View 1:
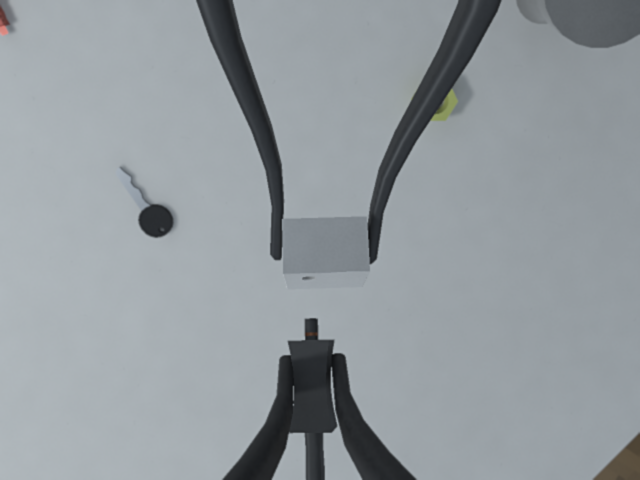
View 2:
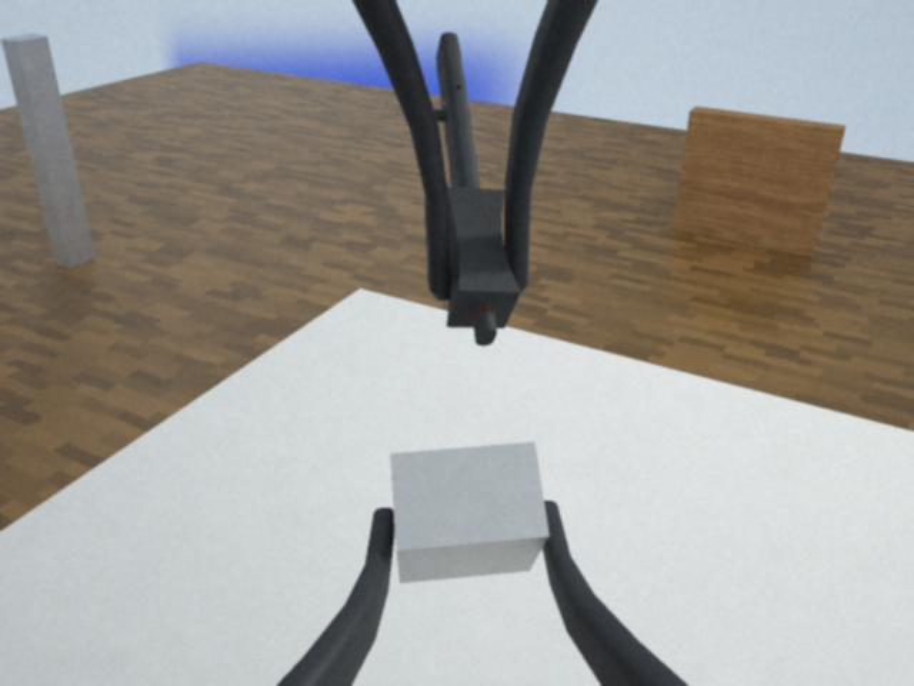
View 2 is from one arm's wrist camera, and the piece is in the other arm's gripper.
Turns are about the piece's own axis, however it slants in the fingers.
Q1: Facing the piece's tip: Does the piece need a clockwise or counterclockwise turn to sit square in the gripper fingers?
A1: Counterclockwise
